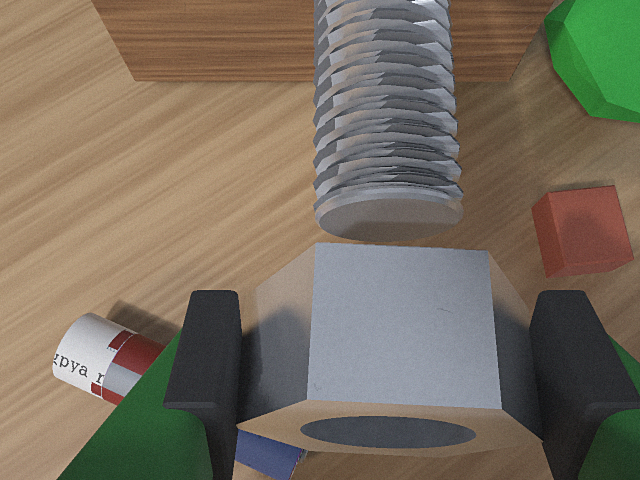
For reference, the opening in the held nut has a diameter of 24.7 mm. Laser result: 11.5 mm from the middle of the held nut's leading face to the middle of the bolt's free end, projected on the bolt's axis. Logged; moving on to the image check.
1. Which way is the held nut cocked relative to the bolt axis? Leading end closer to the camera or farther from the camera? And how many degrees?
11.2° farther

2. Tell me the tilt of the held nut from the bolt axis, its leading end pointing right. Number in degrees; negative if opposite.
1.5

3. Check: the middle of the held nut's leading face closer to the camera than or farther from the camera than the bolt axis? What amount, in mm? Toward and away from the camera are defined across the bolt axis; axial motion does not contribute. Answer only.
4.0 mm farther

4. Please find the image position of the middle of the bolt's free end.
[388, 222]

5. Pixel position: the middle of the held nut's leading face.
[386, 300]

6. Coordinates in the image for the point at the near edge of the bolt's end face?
[387, 198]

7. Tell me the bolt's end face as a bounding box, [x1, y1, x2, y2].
[319, 198, 459, 241]

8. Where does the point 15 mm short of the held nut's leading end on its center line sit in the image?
[386, 396]

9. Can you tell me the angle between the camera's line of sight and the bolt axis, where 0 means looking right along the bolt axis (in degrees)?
72.0

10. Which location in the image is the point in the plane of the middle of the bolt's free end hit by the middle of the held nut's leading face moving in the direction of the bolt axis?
[384, 230]

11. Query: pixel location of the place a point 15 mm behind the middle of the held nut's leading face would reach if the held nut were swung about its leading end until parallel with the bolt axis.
[389, 398]
